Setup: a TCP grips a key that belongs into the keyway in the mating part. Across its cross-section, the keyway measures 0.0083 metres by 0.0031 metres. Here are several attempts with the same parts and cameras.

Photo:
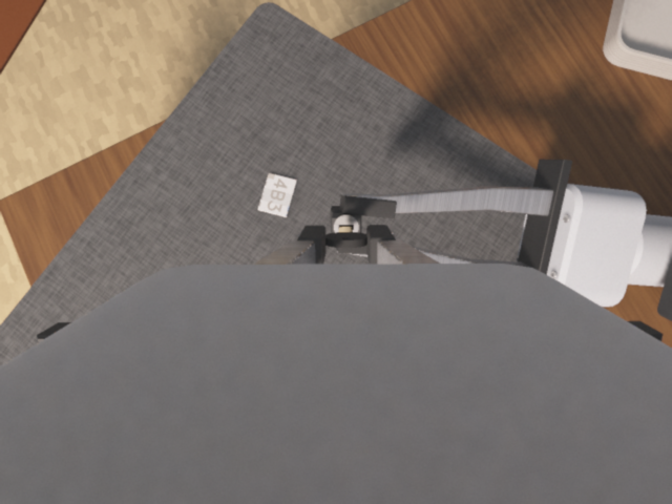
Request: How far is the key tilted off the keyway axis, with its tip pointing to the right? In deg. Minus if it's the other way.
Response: 0

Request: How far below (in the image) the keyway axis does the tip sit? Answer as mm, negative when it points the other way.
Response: 0

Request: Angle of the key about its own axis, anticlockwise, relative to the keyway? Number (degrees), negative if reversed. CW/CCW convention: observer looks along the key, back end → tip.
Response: 0

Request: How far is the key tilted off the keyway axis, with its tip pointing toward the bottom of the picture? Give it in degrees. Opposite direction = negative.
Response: 0

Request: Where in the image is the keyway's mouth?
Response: (346,227)

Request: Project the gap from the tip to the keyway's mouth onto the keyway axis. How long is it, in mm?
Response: Hard to tell when looking along the axis: about 0 to 22 mm. A side view would settle it.

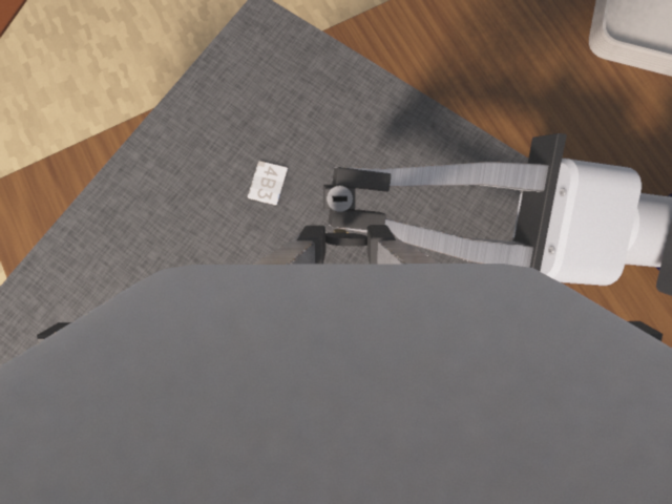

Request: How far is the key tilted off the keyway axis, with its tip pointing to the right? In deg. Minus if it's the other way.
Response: -6

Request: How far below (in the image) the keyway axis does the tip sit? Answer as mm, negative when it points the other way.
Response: +17

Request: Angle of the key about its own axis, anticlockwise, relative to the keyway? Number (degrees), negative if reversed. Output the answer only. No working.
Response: -4

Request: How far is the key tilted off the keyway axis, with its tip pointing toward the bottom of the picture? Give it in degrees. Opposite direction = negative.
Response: 0

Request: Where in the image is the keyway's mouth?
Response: (339,198)

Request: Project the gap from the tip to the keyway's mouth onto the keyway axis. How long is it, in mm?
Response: Hard to tell when looking along the axis: about 0 to 18 mm. A side view would settle it.

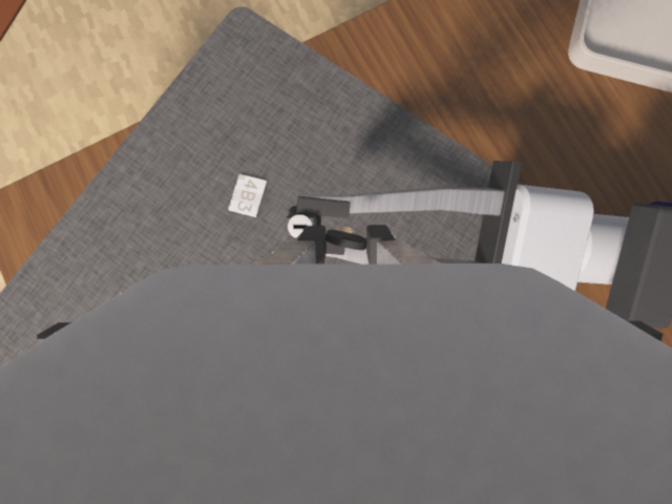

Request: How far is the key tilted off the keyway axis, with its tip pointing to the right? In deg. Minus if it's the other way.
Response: 0

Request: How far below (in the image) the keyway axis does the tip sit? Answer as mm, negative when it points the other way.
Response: -1

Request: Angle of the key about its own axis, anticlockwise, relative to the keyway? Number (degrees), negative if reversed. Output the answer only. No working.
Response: -14

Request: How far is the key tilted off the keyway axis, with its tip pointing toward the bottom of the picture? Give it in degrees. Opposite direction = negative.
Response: 0

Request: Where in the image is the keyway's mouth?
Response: (300,226)

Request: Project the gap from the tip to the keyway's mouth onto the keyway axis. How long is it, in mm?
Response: Hard to tell when looking along the axis: about 6 to 30 mm. A side view would settle it.

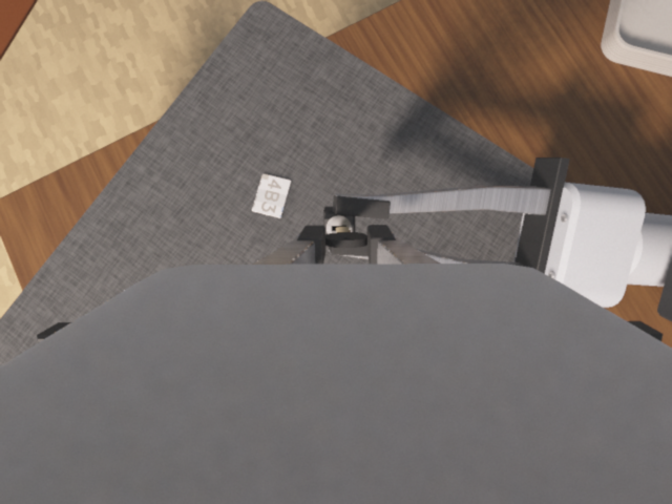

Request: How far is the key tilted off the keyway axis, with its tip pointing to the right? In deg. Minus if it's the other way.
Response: -4

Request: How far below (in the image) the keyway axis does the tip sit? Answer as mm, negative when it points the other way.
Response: 0

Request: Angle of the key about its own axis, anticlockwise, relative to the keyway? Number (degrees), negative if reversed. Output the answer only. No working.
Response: 0

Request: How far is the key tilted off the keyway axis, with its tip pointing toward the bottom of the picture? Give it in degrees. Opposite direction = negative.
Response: 0

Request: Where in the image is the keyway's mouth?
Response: (338,228)

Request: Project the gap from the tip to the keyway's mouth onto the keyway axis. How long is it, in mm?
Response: Hard to tell when looking along the axis: about 0 to 18 mm. A side view would settle it.
